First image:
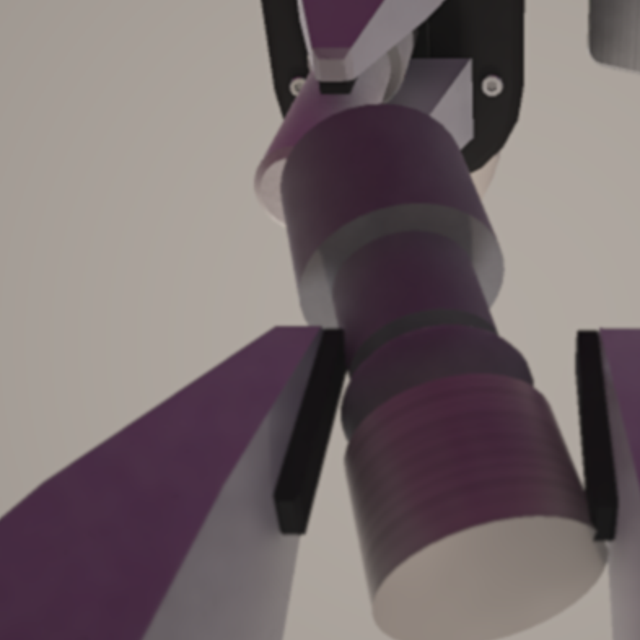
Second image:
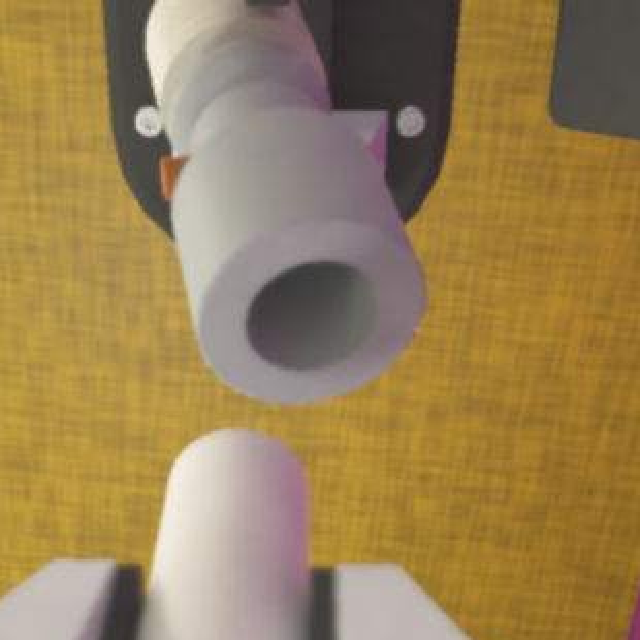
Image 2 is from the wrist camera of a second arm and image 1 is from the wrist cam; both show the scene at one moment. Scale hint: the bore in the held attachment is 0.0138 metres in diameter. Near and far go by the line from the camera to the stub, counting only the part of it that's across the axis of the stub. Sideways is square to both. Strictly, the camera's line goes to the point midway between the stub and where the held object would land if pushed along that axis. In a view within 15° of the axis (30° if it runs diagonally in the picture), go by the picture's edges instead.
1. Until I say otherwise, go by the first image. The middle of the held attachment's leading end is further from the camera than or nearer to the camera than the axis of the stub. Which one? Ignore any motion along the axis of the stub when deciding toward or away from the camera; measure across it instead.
nearer
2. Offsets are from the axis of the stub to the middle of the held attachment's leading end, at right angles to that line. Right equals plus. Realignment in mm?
-8.6 mm
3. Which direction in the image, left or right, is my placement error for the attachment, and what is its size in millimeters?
Right, 8.6 mm
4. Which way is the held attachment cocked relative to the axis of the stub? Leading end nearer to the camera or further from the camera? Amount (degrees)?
nearer, 4°
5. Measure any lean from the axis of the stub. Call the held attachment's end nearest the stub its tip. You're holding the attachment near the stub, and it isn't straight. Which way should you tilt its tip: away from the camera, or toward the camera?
away
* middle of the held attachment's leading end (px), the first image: [373, 183]
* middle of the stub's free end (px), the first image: [299, 193]
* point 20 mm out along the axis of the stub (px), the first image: [267, 266]
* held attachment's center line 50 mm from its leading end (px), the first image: [470, 513]
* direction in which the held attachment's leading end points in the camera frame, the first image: [-0.24, -0.71, 0.66]
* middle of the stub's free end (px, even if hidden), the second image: [239, 484]
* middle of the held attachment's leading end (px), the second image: [312, 318]
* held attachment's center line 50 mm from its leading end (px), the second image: [233, 68]
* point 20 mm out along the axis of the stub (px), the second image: [248, 394]
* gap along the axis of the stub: 11.4 mm
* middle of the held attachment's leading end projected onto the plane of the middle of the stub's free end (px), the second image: [313, 366]
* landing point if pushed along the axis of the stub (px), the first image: [384, 147]
